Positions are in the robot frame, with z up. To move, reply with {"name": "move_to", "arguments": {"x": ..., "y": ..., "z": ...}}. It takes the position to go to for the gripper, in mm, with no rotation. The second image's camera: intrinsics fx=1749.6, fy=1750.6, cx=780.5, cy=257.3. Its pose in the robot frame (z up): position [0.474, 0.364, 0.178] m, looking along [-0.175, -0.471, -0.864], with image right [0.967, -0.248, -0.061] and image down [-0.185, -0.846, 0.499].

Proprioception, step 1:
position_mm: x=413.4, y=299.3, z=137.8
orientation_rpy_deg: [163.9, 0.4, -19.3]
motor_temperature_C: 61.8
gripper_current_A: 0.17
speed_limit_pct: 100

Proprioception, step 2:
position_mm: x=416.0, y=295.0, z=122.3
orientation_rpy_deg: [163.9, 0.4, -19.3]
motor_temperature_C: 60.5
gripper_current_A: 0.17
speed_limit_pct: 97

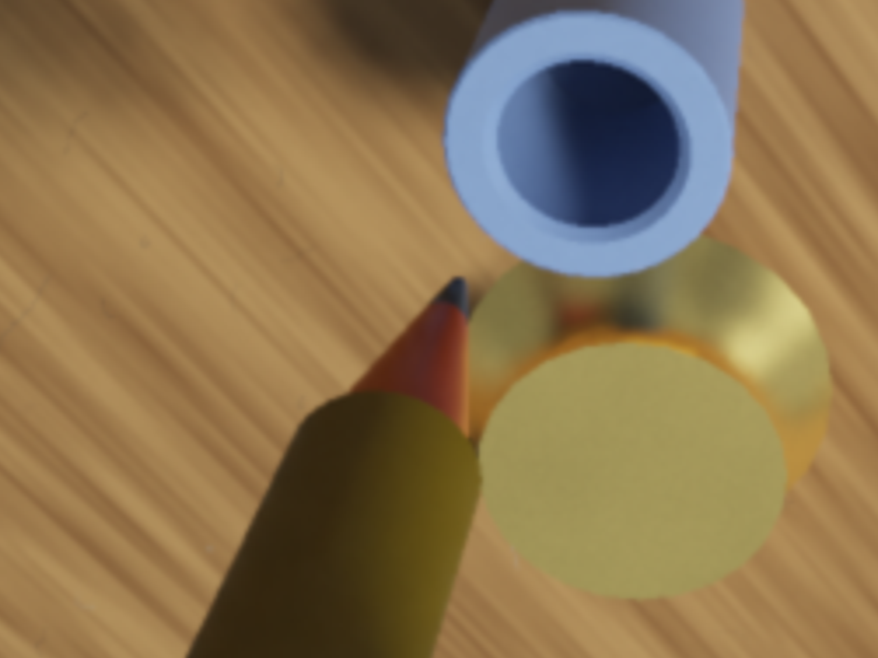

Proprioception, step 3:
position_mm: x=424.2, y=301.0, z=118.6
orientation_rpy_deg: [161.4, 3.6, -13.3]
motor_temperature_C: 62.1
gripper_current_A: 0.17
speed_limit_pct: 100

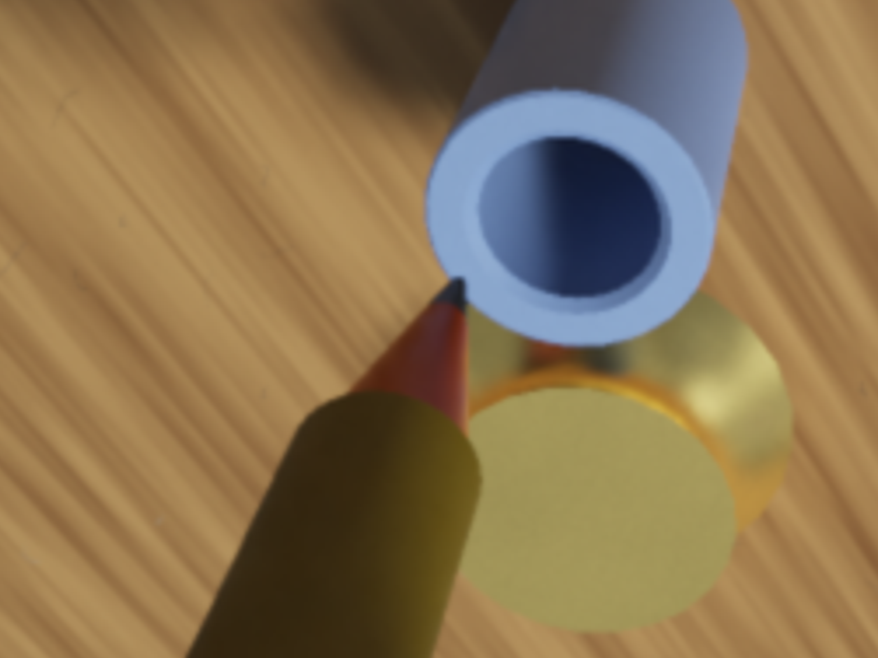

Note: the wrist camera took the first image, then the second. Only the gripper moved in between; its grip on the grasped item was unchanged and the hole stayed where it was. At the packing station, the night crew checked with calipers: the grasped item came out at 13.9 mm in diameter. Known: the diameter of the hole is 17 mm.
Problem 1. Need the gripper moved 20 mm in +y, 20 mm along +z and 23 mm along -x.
{"name": "move_to", "arguments": {"x": 401.2, "y": 321.0, "z": 138.6}}
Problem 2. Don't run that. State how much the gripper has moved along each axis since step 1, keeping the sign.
x=10.8, y=1.7, z=-19.2
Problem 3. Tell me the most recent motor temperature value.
62.1 C
